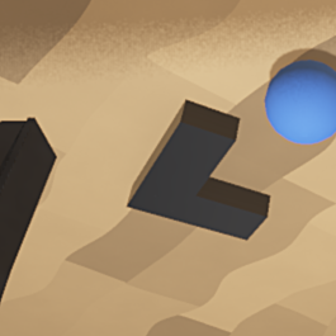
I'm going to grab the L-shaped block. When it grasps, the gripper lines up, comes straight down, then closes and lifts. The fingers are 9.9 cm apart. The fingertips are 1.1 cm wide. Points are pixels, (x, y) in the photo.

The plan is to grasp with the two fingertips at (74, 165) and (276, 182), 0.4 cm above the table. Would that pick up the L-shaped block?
Yes.
